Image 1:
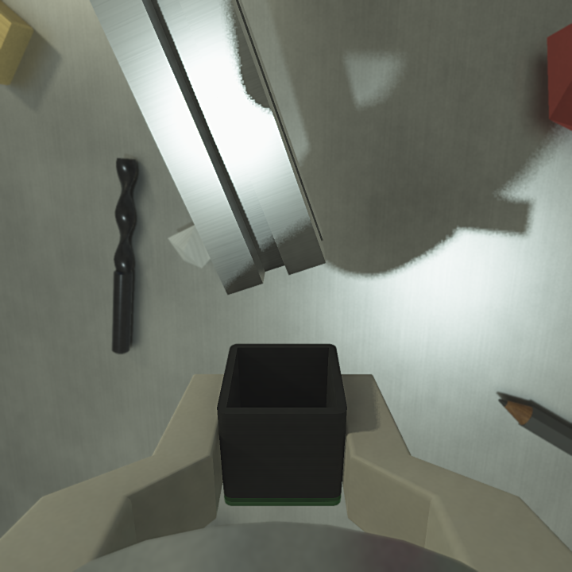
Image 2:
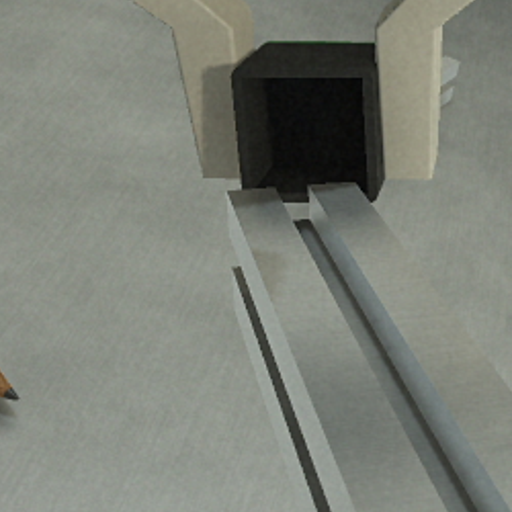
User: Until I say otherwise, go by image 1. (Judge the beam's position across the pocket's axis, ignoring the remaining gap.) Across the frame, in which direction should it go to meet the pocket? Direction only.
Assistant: right
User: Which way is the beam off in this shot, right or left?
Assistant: It's off to the left.
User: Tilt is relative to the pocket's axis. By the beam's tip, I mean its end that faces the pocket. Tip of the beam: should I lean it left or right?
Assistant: Left.
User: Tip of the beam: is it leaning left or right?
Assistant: Right.
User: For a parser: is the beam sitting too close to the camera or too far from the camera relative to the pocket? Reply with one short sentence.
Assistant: It is too far from the camera.
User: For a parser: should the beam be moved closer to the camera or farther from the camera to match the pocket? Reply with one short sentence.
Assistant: It should be moved closer to the camera.
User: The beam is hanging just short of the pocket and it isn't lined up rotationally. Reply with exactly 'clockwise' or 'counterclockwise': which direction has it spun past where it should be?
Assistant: clockwise
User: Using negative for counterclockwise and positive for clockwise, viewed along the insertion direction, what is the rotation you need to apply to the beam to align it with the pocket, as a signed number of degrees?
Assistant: -2°
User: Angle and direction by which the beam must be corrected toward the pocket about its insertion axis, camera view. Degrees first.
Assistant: 2° counterclockwise
